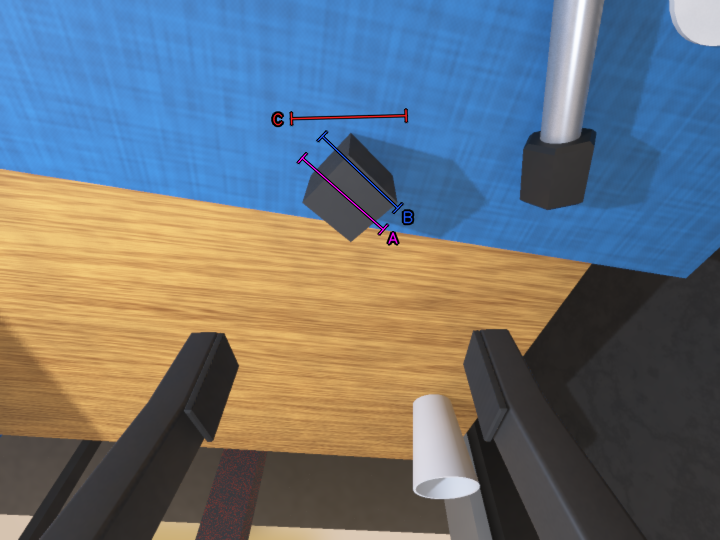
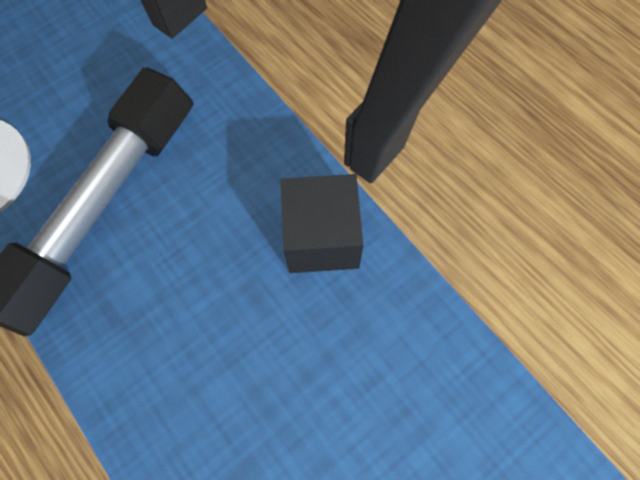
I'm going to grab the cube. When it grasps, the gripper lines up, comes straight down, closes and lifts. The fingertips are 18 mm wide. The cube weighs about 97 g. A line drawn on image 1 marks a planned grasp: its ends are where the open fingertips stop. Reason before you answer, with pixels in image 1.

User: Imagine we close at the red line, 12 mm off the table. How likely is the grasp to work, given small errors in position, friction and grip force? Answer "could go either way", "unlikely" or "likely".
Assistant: Open fingertips: (291, 118) and (406, 115)
Way in: clear.
Between the pads: nothing. They close 4 mm to the side of it.
Answer: unlikely
